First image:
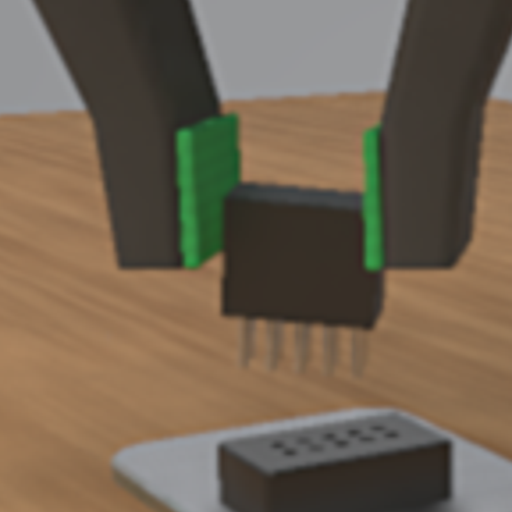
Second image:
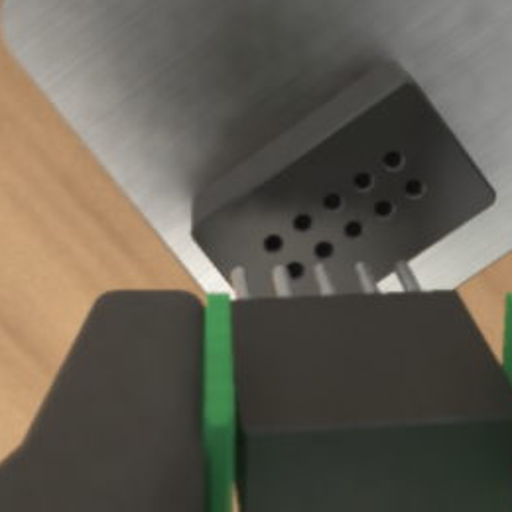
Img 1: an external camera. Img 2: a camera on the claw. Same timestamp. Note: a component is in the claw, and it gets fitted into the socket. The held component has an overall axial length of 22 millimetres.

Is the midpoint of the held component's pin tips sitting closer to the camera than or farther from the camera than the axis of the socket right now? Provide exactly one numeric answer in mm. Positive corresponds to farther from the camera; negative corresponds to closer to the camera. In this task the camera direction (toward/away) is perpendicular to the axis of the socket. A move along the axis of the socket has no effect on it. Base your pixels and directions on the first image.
-1.8
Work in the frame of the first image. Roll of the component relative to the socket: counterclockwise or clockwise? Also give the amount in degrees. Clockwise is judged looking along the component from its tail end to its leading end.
clockwise, 37°
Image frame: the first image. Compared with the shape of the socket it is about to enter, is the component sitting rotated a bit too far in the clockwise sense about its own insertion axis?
Yes
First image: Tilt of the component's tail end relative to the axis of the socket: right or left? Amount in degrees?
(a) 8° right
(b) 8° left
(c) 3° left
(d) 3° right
d
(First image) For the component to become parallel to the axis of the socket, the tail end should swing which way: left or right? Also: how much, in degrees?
left, 3°
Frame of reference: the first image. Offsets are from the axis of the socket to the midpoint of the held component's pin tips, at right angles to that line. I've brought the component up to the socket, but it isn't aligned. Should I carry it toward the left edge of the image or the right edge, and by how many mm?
The right edge, 3.8 mm
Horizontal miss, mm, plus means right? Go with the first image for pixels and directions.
-3.8 mm
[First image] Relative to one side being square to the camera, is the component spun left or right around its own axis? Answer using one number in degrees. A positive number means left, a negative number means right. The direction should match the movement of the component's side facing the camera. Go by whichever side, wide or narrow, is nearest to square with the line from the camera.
10
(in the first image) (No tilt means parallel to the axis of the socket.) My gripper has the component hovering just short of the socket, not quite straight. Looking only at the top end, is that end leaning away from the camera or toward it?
Toward the camera.
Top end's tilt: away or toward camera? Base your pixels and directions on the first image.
toward
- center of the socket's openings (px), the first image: (335, 440)
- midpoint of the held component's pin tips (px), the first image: (302, 366)
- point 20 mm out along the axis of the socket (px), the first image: (331, 283)
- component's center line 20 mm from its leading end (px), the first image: (306, 209)
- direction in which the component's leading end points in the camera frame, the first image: [-0.08, 0.94, 0.34]
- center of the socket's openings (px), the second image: (343, 216)
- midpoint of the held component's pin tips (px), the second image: (320, 288)
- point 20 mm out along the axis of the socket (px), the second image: (382, 319)
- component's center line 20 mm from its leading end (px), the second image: (377, 454)
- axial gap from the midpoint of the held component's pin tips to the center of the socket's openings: 10.0 mm
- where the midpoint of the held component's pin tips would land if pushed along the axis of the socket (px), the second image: (307, 241)
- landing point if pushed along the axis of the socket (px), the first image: (304, 445)
